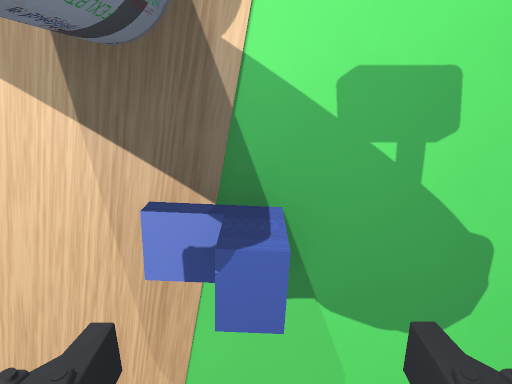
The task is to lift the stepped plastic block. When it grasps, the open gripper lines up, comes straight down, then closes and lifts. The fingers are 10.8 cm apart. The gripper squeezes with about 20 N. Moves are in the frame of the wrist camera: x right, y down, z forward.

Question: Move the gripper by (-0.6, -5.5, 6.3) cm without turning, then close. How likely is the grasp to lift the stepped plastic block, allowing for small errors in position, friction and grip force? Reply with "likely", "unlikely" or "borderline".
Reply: borderline
